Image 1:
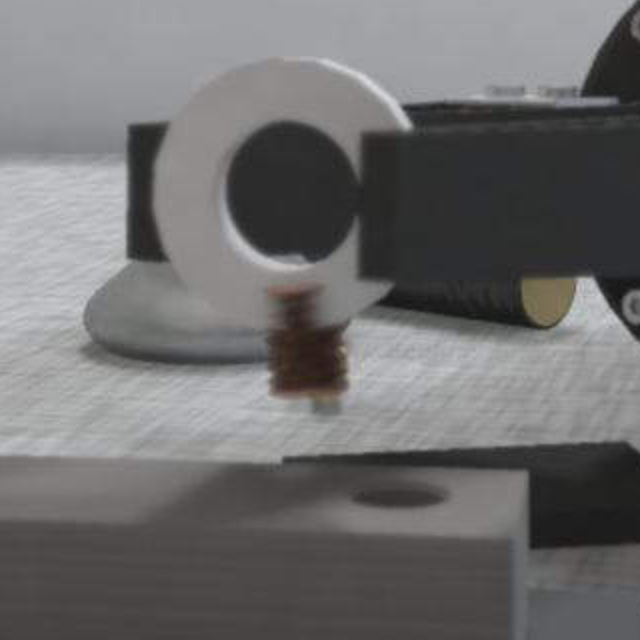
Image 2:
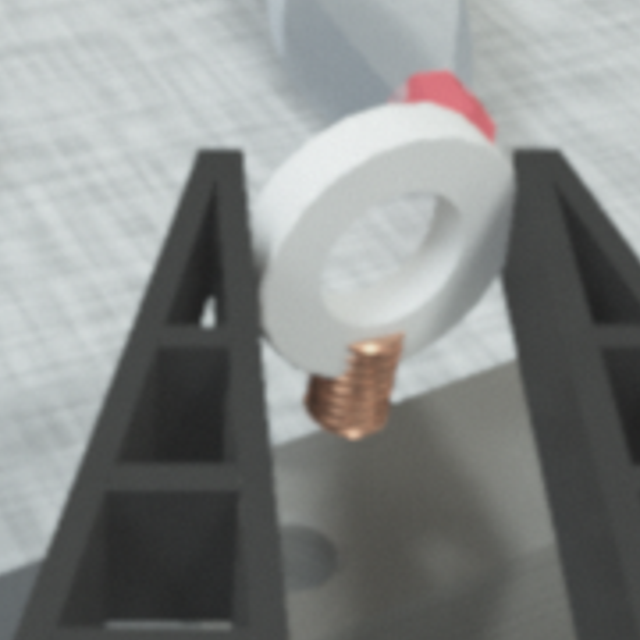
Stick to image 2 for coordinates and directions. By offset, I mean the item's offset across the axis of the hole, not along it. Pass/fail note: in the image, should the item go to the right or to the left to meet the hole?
To the left
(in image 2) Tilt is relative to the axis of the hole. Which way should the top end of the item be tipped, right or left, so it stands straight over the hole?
It should be tipped left.
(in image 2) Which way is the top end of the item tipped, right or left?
It's tipped right.
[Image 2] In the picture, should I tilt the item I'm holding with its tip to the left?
No
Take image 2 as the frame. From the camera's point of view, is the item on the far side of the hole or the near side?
The far side
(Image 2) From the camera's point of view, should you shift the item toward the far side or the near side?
The near side
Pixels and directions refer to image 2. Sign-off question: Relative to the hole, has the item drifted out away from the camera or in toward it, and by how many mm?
Out away from the camera, 8 mm
